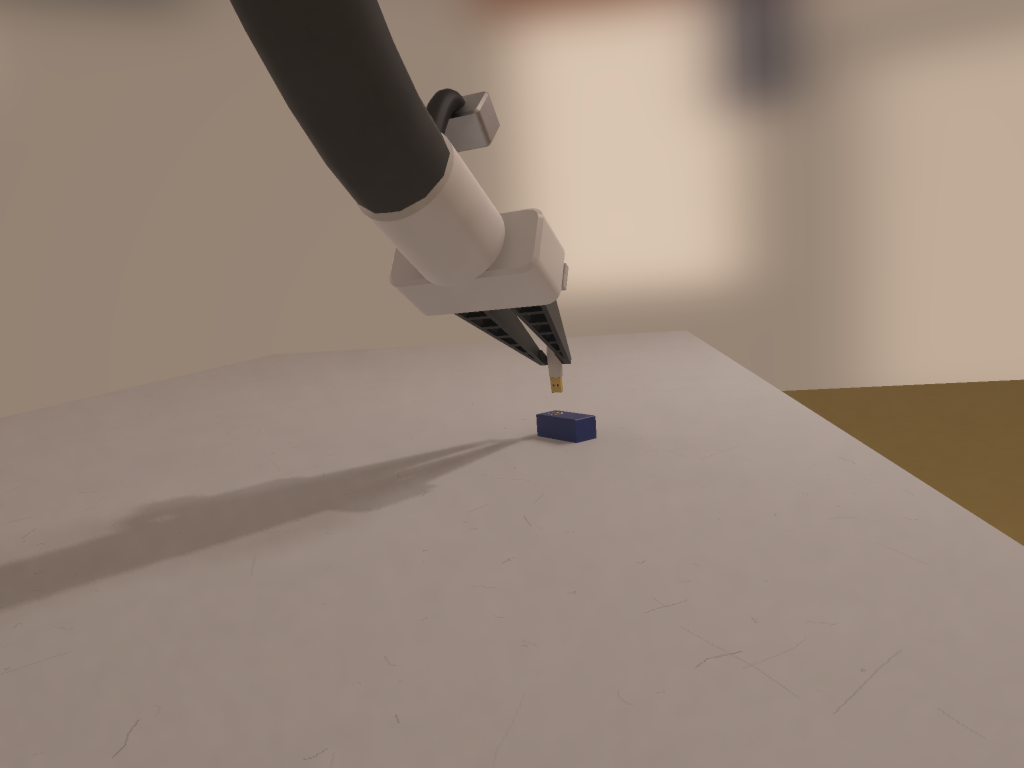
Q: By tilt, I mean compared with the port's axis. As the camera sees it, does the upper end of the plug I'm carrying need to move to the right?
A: Yes
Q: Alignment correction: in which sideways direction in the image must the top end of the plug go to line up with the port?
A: Right
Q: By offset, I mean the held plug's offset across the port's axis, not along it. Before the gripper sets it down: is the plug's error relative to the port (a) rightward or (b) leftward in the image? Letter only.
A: a
